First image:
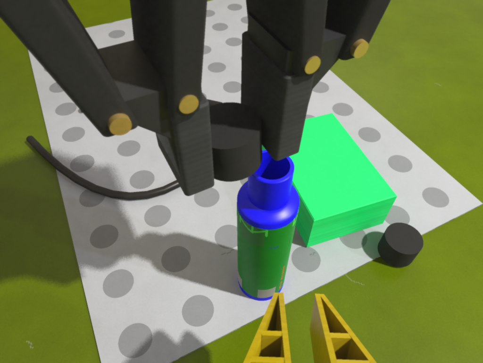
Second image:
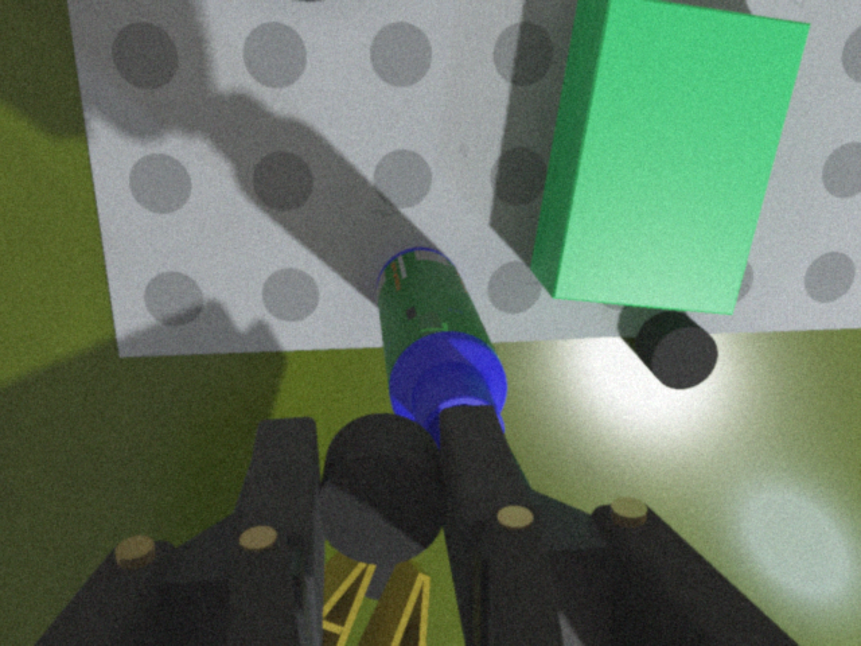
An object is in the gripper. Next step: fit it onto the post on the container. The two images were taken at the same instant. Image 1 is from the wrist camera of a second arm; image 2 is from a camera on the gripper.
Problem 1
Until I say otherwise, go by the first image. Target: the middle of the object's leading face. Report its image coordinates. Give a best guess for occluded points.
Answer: (231, 158)

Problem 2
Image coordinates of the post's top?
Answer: (271, 165)

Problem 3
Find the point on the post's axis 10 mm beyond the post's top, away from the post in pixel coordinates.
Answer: (273, 145)

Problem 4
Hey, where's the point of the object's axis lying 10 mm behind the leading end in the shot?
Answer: (228, 136)

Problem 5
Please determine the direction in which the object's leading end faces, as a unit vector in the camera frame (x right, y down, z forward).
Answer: [0.06, 0.63, 0.78]

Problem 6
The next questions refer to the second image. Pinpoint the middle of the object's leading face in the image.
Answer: (383, 464)

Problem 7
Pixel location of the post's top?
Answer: (461, 436)

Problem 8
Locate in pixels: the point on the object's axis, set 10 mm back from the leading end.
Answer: (382, 494)

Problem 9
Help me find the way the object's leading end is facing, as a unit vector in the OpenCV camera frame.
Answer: [-0.03, -0.34, 0.94]

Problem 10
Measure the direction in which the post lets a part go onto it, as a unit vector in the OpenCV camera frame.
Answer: [-0.10, -0.35, 0.93]

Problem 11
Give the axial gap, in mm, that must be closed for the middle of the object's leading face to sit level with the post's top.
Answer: 10 mm

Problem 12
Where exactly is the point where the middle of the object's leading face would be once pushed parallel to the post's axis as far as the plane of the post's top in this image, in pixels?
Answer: (380, 436)

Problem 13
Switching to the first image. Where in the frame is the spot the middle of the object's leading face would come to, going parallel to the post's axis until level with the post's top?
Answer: (231, 178)

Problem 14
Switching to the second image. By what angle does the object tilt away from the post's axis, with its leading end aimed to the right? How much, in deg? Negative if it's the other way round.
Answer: 3.7

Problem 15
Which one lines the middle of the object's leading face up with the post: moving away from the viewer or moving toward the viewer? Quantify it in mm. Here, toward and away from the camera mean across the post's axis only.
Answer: away, 3 mm

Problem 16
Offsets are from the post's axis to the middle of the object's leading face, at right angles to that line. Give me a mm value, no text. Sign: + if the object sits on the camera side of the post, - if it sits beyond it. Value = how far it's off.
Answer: 3

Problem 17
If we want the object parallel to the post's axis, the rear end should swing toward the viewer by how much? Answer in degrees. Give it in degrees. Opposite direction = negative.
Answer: -1.2

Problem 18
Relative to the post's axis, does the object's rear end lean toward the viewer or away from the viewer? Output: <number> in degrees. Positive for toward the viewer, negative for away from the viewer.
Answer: 1.2

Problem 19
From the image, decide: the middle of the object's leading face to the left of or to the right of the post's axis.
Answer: left
